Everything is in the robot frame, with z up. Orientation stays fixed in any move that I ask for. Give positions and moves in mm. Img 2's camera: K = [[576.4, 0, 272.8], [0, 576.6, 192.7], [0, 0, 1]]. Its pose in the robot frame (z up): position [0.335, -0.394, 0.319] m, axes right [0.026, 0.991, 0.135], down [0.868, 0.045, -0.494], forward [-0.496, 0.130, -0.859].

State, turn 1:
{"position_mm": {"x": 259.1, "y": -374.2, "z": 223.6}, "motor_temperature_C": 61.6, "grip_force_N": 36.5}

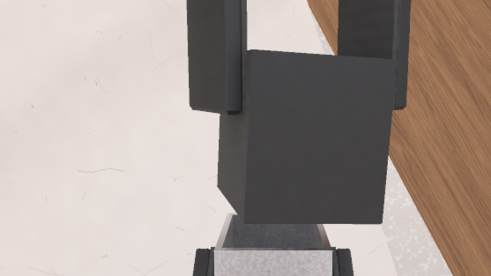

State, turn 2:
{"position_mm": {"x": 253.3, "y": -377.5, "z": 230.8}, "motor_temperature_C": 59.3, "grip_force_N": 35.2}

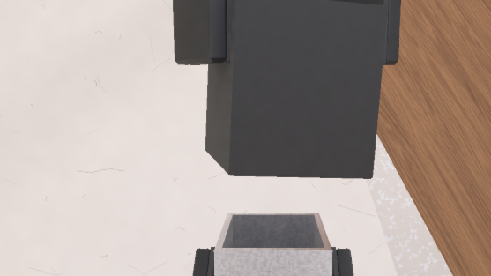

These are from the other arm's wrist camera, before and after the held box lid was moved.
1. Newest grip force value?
35.2 N
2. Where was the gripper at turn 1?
{"x": 259.1, "y": -374.2, "z": 223.6}
